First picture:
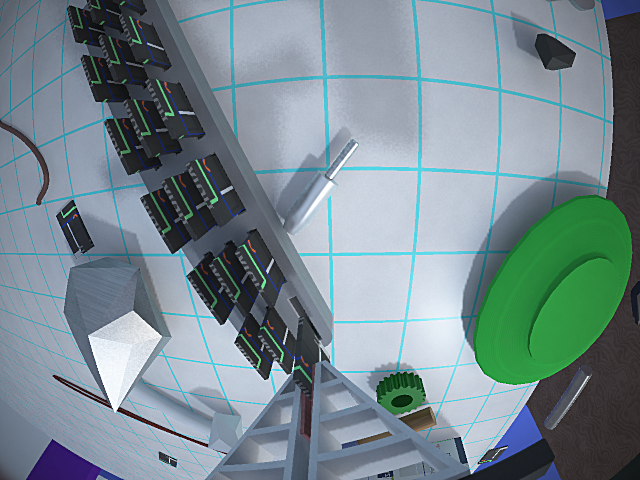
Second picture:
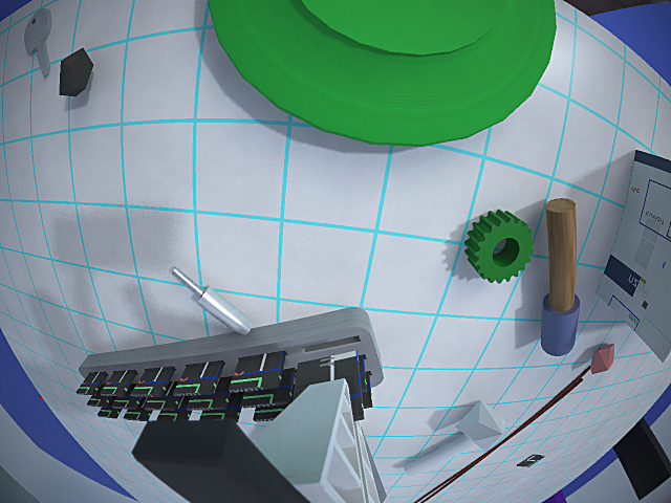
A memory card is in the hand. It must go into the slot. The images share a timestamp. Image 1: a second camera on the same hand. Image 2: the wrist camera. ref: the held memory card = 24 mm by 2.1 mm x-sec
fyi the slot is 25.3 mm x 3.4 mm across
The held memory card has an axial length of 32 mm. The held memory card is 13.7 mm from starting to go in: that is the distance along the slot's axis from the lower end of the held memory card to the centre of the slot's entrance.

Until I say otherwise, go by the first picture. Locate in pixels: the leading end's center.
x=315, y=337
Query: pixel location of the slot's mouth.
x=305, y=320
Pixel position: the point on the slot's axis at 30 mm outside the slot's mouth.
x=296, y=368
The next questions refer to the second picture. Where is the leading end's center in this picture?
x=327, y=358
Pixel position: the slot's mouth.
x=330, y=345
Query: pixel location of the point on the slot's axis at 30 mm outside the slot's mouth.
x=328, y=400
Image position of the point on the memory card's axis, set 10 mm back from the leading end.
x=327, y=376
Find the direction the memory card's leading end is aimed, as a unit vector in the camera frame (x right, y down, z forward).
[0.00, -0.39, 0.92]
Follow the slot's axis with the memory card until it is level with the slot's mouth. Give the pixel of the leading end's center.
x=328, y=335
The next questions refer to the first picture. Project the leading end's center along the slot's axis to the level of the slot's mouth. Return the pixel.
x=317, y=317
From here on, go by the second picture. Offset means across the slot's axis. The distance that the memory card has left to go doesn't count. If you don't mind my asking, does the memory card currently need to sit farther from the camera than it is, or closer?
farther
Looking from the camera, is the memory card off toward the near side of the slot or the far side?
Near side
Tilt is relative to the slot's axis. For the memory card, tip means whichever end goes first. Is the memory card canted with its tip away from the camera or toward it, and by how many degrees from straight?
Tip away from the camera, 4°
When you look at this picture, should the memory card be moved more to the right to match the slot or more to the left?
right
